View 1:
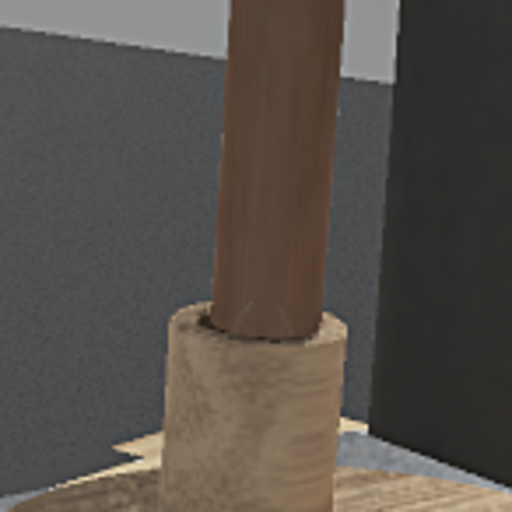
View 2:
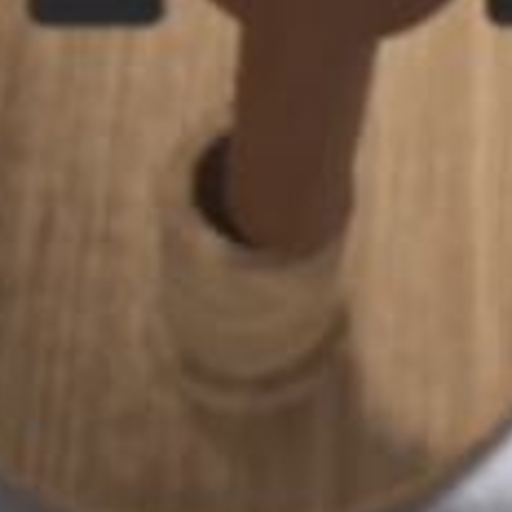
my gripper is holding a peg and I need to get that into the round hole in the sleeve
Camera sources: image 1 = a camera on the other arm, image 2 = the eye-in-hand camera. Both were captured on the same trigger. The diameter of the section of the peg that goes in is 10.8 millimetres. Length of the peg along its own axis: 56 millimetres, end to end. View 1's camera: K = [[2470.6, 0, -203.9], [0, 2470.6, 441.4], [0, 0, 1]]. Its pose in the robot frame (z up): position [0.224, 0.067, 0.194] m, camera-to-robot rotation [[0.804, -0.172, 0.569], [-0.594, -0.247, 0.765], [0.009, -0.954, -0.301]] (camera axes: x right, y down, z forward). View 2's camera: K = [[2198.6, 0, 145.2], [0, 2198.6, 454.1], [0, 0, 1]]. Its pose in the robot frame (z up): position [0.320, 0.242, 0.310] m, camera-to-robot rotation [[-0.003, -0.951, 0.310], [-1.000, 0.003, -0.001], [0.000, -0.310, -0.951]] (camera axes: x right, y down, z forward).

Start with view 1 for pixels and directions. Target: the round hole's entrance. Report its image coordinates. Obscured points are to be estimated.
(257, 320)

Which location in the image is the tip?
(265, 323)

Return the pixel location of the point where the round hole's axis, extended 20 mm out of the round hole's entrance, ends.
(271, 122)

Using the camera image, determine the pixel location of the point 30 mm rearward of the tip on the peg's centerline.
(286, 19)

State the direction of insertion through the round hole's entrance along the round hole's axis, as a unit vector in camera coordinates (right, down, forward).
[-0.01, 0.95, 0.30]

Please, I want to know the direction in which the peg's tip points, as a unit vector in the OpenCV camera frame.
[-0.01, 0.95, 0.30]

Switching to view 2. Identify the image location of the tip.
(286, 195)

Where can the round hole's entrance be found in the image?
(260, 183)

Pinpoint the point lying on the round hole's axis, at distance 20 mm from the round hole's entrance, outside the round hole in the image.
(272, 77)

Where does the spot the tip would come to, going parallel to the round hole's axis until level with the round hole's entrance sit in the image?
(285, 197)

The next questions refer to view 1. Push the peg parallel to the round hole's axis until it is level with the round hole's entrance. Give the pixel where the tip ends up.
(265, 327)

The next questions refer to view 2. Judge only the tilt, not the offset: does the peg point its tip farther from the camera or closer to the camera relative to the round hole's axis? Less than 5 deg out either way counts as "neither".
neither

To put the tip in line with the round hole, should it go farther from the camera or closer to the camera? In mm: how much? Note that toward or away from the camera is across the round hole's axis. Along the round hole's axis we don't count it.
Farther, 1.0 mm

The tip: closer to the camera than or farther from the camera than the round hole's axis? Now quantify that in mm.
Closer, 1.0 mm

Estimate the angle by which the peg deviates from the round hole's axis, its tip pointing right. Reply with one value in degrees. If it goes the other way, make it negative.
0

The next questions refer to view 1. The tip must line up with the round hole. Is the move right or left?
Left
